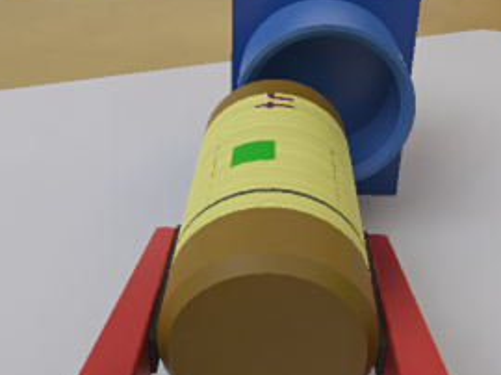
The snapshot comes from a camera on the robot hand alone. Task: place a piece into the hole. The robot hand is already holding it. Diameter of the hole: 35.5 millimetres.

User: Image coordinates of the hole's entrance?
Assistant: (325, 110)
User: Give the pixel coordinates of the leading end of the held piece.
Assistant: (275, 140)
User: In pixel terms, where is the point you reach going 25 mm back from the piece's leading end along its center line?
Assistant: (273, 199)
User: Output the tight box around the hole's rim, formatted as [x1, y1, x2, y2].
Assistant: [249, 38, 401, 175]
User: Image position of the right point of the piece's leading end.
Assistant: (337, 138)
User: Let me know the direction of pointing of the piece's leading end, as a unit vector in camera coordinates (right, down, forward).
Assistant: [0.01, -0.41, 0.91]
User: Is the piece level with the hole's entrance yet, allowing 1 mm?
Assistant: yes
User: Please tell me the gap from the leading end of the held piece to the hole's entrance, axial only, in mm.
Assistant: 0.2
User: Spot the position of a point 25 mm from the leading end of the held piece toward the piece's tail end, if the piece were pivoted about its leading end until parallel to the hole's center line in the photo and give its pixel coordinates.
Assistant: (273, 199)
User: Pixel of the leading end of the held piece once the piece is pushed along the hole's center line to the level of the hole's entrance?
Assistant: (275, 140)
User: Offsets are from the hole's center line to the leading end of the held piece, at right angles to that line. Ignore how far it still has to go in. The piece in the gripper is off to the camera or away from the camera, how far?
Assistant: Away from the camera, 7.4 mm.
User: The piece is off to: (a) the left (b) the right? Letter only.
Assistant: a
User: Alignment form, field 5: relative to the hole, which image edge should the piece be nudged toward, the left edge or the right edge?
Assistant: Right edge
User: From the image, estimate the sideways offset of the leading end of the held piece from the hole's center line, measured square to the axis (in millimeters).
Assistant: 14.1
